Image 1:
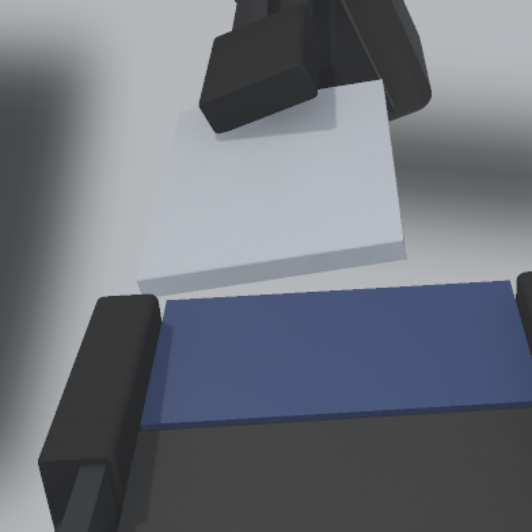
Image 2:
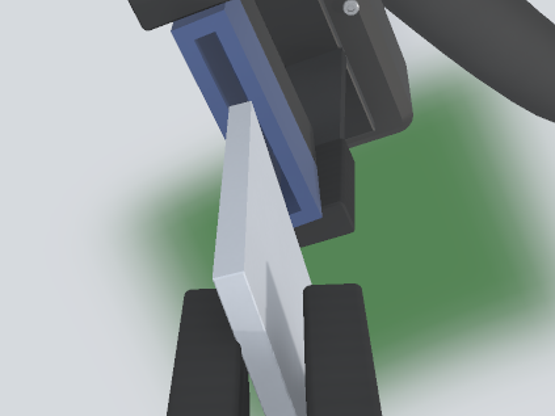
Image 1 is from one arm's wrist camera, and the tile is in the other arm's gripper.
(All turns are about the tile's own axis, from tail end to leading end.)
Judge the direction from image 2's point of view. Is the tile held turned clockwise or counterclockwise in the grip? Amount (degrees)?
Counterclockwise, 14°
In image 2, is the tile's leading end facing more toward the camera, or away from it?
Away
